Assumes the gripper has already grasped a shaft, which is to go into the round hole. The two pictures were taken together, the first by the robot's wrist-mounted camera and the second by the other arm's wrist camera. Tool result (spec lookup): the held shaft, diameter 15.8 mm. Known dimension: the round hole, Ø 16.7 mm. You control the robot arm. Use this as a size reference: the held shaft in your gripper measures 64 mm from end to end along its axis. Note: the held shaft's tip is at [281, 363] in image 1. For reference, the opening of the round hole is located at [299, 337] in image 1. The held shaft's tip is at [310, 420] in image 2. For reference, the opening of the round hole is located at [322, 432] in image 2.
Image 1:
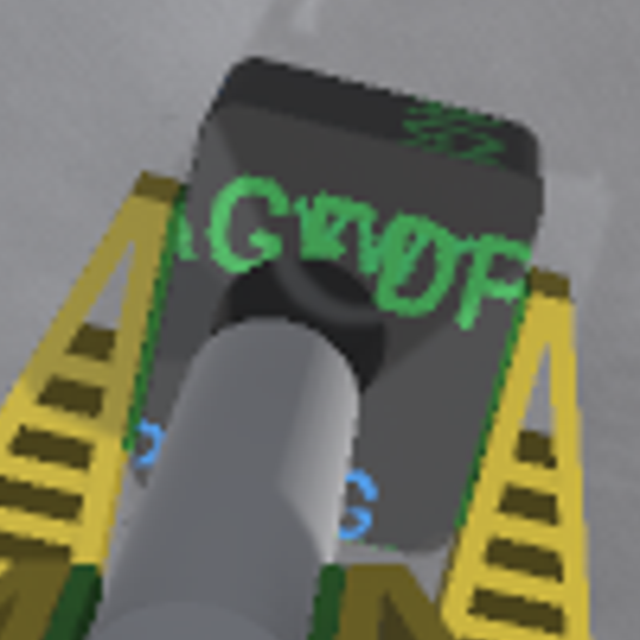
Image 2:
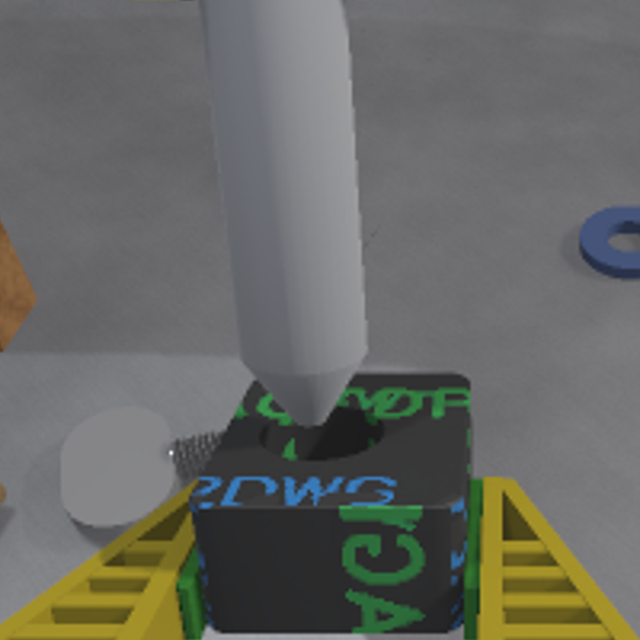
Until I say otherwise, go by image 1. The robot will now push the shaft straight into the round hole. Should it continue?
Not yet. Shift the shaft 1 mm right and 2 mm toward the camera. Then slide it straight in.
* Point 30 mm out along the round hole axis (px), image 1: [267, 464]
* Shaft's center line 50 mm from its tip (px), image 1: [215, 608]
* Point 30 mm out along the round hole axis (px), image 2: [303, 207]
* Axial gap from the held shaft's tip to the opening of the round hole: 3 mm
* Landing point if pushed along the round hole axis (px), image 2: [312, 438]
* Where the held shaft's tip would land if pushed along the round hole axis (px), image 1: [283, 353]
